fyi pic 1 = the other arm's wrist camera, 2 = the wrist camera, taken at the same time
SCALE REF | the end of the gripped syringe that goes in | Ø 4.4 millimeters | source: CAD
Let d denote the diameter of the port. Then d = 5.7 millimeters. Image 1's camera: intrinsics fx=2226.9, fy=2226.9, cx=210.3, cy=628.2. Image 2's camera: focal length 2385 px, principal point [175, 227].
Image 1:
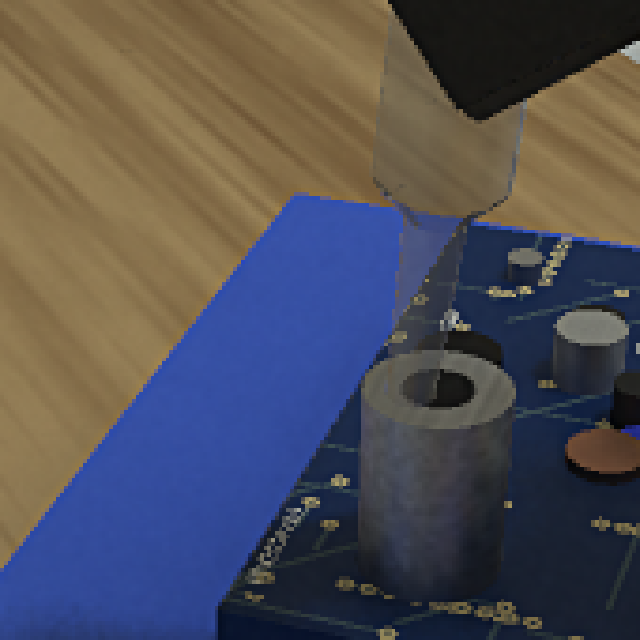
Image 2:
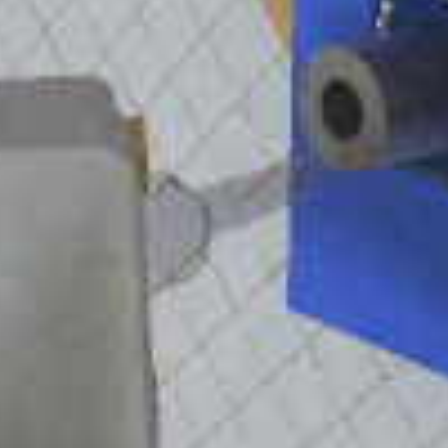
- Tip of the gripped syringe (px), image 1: [410, 393]
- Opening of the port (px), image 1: [438, 388]
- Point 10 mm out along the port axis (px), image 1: [445, 270]
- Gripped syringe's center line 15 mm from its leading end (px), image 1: [436, 215]
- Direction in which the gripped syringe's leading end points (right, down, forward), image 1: [-0.06, 0.75, 0.66]
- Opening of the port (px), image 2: [341, 110]
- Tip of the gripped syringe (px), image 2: [313, 173]
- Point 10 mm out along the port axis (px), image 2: [255, 129]
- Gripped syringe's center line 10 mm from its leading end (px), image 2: [234, 202]
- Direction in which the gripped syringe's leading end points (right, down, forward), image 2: [0.72, -0.27, 0.64]
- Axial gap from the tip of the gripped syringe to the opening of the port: 2.6 mm
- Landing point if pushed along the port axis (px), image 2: [334, 168]
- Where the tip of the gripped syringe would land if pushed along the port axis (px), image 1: [408, 423]
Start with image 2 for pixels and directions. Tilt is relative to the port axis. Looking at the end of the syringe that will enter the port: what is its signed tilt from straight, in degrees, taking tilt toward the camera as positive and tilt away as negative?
-4.1°
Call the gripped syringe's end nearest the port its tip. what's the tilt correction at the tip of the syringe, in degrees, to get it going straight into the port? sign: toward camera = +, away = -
+4.1°
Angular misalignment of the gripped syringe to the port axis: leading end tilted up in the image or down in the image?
Up
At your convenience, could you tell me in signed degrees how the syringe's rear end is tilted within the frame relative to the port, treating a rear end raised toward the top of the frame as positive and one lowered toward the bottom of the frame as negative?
-4.7°
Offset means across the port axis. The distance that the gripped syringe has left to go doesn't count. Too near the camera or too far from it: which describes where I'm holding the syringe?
Too far from it.
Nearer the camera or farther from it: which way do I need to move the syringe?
Nearer the camera.
